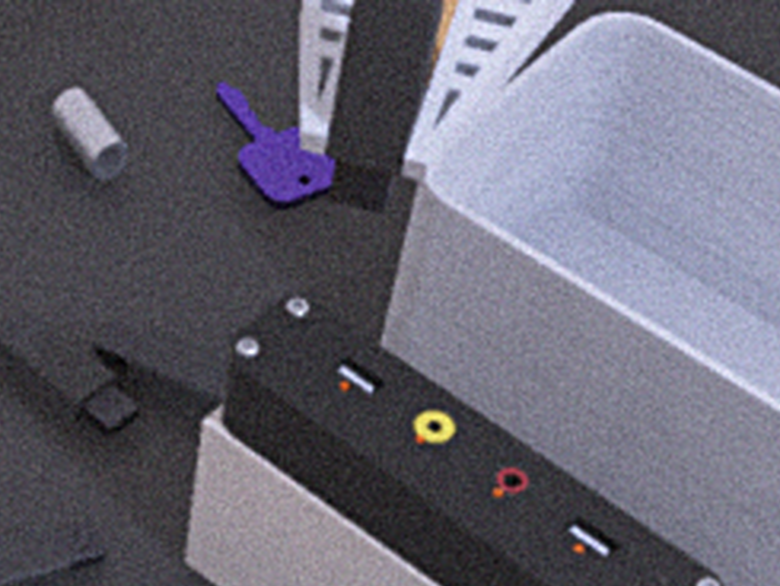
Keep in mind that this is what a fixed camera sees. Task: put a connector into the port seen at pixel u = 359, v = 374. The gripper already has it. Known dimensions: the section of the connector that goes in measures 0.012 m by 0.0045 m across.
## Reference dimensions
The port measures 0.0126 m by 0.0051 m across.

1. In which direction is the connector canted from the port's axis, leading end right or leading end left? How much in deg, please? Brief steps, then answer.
Leading end at [358, 200]
30 mm back along its center line: [383, 74]
If it were straight, that would be at [383, 74]
The difference has a component of 0.0 px left
At about 5.23 px/mm, that's 0.0 / 5.23 = 0.0 mm
Its back end leans asin(0.0 / 30) = 0° that way
Answer: 0 deg
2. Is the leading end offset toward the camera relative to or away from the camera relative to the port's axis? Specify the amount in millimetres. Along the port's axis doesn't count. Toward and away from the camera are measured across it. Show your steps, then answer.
Leading end at [358, 200], port at [359, 374]
Gap along the axis ≈ 61.8 mm
Pushed straight in, it lands at [315, 412]
Its miss has a component of 44.7 px toward the camera
Scale that way ≈ 3.18 px/mm
Offset = 44.7 / 3.18 = 14.1 mm
Answer: toward, 14.1 mm
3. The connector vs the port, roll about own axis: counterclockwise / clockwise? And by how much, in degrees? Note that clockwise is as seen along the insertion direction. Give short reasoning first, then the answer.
Across its leading end, its midline runs from [330, 193] to [386, 208]
Matched to the port, that would run from [336, 186] to [380, 215]
So it's rolled about 24° counterclockwise
Answer: counterclockwise, 24 deg
